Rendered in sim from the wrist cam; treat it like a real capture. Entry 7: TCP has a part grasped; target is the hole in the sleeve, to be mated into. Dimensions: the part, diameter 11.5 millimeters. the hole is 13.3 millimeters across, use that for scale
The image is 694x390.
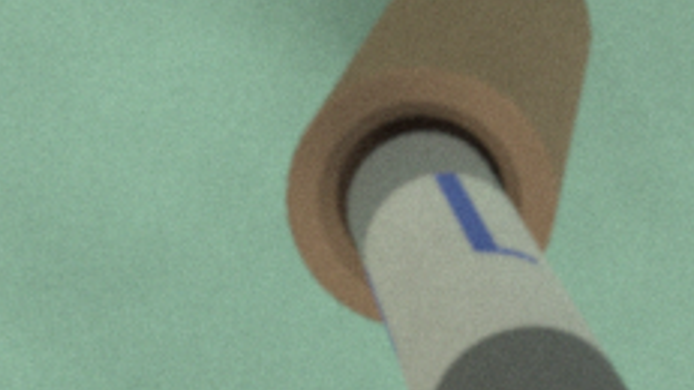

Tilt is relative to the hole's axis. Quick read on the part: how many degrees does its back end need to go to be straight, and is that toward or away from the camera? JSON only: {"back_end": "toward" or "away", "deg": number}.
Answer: {"back_end": "away", "deg": 5}
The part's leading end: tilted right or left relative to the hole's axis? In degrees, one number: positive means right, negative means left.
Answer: -11
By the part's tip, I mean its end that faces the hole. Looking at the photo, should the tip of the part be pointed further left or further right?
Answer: It should be pointed further right.
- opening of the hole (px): [419, 202]
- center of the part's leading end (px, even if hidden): [421, 203]
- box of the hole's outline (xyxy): [334, 118, 504, 284]
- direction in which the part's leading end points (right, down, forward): [0.00, -0.34, 0.94]
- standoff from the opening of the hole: 1.2 mm
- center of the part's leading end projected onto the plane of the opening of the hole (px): [422, 199]
